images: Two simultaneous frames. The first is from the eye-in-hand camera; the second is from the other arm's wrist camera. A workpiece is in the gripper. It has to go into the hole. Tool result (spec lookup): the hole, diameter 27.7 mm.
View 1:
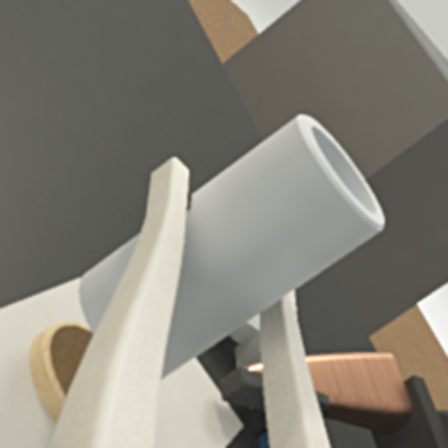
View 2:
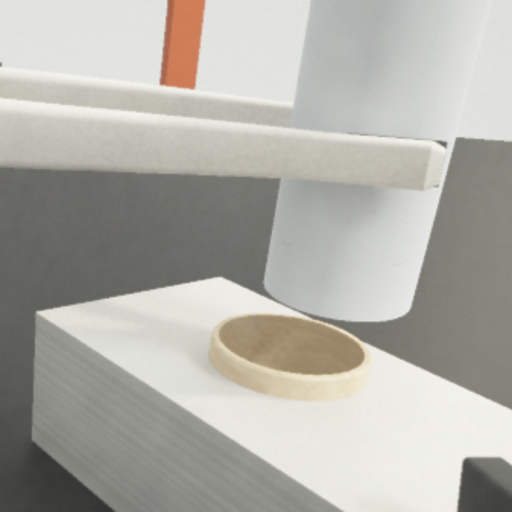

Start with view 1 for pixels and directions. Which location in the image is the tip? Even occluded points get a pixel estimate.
[123, 326]
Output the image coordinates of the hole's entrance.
[99, 381]
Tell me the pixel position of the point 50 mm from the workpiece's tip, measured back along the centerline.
[318, 187]
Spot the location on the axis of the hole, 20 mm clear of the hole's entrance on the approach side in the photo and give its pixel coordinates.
[171, 328]
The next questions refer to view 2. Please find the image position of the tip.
[336, 292]
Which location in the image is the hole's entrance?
[291, 342]
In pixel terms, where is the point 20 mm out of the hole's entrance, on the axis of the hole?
[311, 239]
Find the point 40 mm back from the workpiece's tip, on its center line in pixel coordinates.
[386, 58]
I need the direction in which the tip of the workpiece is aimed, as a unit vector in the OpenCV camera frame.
[-0.08, 0.87, 0.49]
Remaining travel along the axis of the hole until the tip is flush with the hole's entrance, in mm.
10 mm
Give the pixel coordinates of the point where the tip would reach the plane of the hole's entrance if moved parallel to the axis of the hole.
[324, 342]
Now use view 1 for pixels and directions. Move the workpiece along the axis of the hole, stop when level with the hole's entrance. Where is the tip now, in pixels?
[88, 353]
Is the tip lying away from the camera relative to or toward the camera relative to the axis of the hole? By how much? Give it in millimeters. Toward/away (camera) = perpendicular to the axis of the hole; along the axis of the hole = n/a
away, 3 mm
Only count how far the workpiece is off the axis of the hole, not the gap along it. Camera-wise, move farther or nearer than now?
Nearer
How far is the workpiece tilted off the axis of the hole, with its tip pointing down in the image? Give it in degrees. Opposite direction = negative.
-1.3
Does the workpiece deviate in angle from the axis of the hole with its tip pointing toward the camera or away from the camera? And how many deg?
toward, 0.4°
